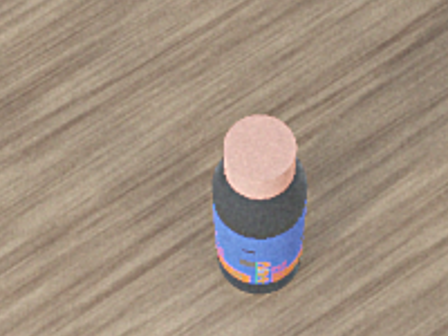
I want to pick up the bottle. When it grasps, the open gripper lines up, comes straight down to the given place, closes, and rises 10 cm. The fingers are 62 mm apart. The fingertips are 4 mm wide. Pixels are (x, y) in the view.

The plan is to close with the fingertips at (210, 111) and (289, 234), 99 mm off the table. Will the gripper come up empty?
No
